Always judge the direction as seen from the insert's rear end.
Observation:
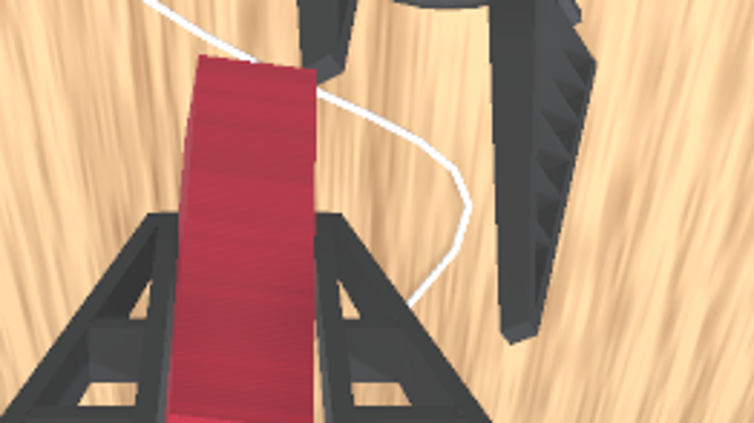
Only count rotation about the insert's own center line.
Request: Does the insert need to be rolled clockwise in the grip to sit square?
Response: No
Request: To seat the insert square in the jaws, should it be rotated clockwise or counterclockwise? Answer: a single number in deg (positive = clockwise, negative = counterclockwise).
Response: -8
